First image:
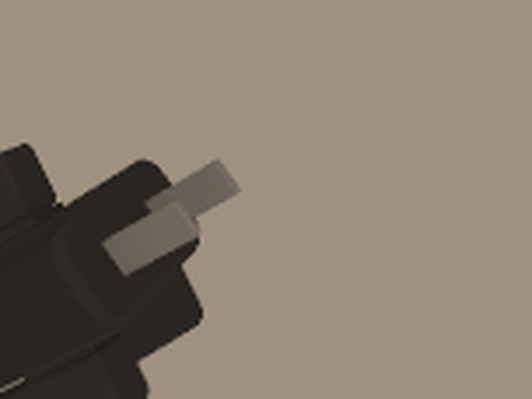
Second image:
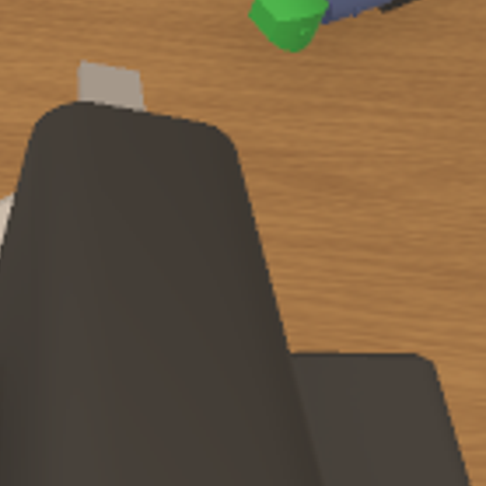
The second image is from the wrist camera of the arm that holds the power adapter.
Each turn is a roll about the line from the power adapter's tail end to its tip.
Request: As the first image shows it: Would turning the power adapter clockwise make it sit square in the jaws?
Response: yes
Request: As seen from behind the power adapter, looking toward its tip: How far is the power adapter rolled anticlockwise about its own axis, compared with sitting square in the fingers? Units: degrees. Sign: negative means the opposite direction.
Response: -11
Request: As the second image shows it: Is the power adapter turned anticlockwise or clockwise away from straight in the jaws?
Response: clockwise
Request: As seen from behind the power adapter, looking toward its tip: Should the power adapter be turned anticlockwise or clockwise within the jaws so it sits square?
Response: anticlockwise
